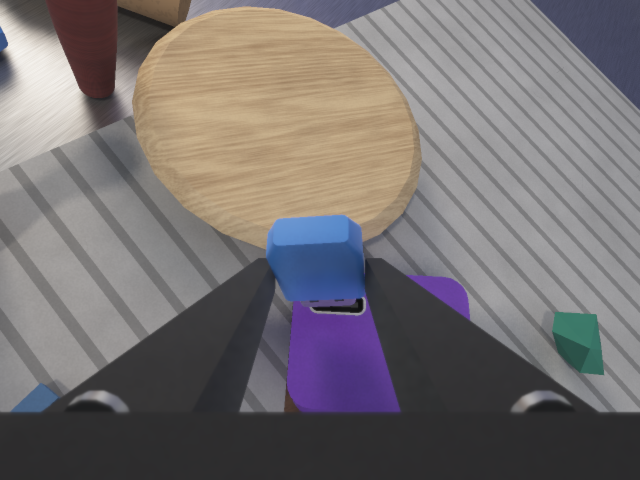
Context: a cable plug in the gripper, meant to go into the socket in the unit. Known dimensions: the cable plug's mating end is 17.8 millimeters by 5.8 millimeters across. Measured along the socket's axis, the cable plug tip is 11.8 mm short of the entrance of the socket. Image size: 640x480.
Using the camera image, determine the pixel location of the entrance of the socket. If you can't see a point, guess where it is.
(337, 303)

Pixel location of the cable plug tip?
(328, 298)

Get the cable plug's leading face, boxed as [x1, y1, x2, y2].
[300, 288, 356, 307]

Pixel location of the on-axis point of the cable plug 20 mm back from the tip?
(321, 270)

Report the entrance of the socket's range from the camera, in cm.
15.7 cm

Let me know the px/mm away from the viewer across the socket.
2.8

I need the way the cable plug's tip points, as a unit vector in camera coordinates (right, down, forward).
[0.12, 0.51, 0.85]

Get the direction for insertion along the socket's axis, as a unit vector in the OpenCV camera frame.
[0.00, 0.43, 0.90]

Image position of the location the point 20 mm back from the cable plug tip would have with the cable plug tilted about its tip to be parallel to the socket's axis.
(329, 276)

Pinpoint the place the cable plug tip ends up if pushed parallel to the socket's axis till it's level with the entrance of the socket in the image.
(327, 308)

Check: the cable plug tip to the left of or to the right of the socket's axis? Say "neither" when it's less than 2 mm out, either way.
Left

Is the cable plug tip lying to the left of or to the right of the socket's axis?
Left

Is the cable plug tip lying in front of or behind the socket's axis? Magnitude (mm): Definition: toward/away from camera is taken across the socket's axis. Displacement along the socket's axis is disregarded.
In front, 2 mm

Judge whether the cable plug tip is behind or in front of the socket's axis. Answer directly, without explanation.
In front

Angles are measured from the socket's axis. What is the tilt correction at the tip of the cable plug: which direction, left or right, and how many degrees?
Left, 7°

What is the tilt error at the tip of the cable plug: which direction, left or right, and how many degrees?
Right, 7°

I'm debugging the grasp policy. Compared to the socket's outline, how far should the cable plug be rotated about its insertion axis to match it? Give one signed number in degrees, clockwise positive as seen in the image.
3°

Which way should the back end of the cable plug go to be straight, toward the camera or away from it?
Toward the camera, by 5°.
